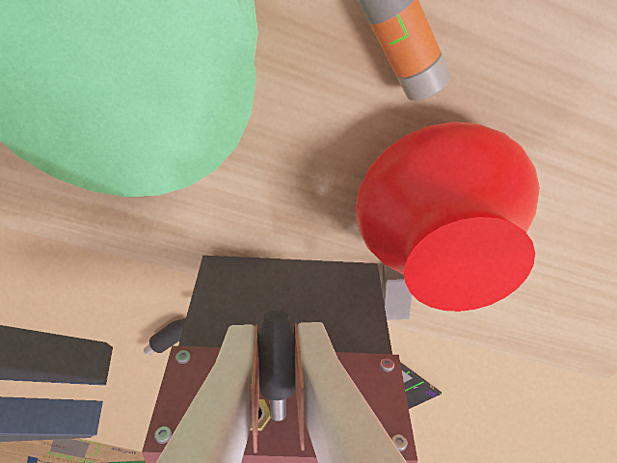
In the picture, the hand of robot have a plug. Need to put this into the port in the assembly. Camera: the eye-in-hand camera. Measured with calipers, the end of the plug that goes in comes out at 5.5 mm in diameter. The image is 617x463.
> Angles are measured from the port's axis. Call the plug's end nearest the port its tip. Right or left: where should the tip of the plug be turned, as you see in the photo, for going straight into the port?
left

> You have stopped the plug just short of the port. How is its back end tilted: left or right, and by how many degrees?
Left, 2°

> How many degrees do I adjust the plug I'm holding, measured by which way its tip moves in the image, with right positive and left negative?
-2°

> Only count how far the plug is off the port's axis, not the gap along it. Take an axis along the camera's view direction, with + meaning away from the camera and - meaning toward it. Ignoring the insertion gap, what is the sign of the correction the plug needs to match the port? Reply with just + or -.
+

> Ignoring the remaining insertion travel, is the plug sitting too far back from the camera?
No.

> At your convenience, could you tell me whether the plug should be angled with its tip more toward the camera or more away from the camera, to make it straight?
Away

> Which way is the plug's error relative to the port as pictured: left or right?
Right
